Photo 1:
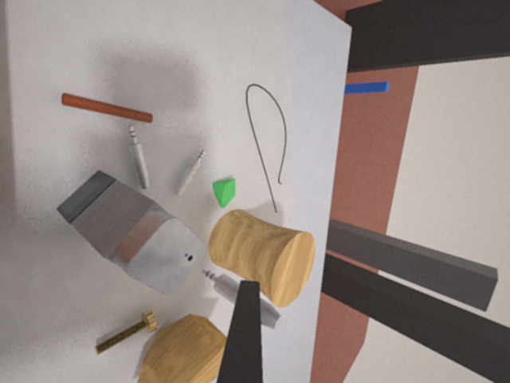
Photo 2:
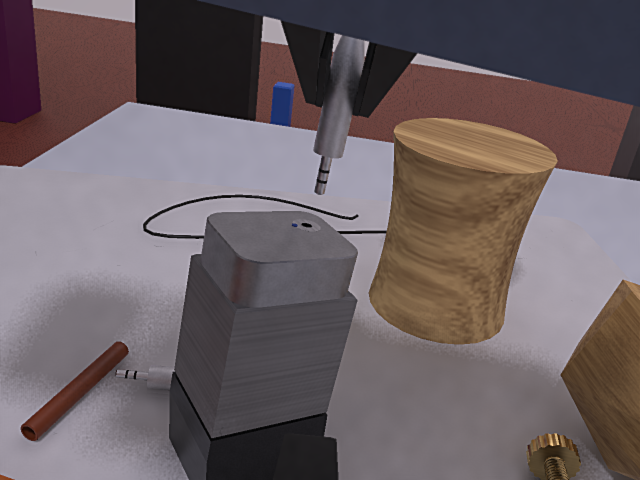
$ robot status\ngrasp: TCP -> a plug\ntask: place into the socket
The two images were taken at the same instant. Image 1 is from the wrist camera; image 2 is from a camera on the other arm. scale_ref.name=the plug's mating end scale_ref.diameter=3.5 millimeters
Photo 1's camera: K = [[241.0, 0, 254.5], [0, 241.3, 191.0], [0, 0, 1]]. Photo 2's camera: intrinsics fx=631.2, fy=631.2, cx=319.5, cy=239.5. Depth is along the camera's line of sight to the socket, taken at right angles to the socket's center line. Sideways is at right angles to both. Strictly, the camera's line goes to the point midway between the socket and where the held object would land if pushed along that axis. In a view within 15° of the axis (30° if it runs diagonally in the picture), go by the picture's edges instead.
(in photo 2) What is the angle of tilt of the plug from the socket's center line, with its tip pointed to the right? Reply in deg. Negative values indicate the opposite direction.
1
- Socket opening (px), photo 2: (306, 225)
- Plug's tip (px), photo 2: (319, 193)
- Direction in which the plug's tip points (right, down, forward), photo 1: [-0.78, -0.27, 0.57]
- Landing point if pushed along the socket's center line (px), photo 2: (311, 226)
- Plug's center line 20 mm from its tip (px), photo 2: (331, 134)
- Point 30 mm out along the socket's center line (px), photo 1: (226, 283)

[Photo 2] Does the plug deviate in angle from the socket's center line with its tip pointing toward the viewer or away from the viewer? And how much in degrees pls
0°
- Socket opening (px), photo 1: (190, 258)
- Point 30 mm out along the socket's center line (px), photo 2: (326, 139)
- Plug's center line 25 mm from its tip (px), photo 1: (235, 292)
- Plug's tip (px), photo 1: (203, 270)
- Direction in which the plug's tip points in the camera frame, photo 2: [-0.20, 0.89, 0.40]
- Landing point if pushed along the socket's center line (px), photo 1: (189, 260)

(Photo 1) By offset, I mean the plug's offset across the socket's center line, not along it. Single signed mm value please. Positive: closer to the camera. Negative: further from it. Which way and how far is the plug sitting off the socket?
-1

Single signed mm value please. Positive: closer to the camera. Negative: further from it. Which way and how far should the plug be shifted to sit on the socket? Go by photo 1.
1
